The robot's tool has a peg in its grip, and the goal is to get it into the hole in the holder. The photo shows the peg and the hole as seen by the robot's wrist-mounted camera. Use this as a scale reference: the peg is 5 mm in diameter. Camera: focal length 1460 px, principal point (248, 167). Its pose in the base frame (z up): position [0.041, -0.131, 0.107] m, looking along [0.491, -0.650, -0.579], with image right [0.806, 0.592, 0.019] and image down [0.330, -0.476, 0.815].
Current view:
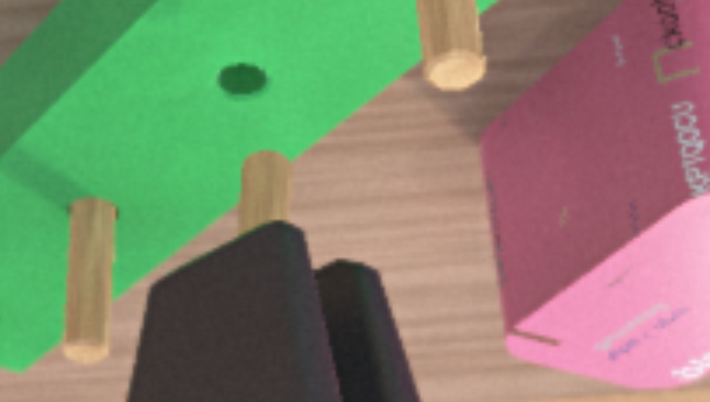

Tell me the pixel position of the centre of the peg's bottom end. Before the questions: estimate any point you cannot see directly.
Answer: (267, 163)

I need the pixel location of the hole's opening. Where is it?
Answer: (241, 82)

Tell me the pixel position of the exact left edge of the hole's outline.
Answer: (216, 83)

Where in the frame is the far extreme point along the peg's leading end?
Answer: (267, 177)

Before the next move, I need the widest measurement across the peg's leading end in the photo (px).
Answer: 40 px

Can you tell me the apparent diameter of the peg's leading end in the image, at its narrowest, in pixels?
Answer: 27 px

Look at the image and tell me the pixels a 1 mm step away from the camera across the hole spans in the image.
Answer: 6.2

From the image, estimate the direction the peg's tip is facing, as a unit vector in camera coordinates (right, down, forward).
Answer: [0.05, -0.75, 0.66]

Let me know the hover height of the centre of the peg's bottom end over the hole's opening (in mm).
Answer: 9 mm

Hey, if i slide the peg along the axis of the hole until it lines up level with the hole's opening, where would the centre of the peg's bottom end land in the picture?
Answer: (265, 93)

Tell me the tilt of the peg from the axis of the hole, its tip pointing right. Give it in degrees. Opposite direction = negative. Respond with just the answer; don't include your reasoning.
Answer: 4

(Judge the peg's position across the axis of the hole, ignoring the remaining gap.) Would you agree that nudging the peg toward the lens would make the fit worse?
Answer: No

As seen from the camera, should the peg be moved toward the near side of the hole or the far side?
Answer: near

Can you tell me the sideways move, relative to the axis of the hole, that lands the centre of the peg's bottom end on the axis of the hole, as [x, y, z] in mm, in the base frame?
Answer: [-3.0, 0.1, 0.0]

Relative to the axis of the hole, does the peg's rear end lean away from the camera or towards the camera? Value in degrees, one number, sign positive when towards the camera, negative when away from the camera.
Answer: 6

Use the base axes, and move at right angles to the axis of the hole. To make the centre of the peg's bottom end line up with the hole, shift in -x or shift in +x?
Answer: -x
